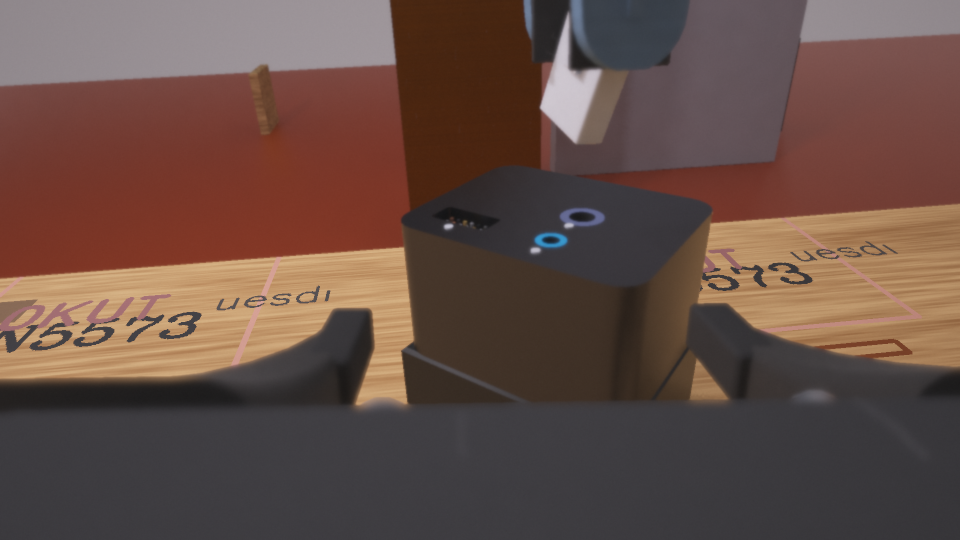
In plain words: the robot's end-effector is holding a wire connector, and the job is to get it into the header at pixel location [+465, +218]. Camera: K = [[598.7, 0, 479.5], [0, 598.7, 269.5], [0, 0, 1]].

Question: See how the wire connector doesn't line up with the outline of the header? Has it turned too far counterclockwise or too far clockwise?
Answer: clockwise
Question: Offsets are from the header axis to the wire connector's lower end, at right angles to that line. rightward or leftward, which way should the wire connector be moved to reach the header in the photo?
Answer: leftward
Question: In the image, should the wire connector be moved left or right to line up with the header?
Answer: Left
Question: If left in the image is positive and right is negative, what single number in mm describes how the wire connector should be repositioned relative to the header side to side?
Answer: +23.0 mm
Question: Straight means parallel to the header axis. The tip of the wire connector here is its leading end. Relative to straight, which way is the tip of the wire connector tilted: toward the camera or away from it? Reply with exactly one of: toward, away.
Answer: away
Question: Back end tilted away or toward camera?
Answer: toward
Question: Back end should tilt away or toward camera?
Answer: away
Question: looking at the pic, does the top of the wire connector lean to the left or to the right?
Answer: right
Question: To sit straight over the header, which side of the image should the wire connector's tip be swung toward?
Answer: Right
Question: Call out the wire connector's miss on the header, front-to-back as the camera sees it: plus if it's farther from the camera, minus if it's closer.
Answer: -7.9 mm
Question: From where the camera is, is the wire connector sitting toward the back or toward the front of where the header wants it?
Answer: front
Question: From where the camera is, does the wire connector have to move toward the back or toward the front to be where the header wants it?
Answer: back
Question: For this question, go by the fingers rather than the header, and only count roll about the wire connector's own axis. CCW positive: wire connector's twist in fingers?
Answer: +15°
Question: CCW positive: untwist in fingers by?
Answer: -15°
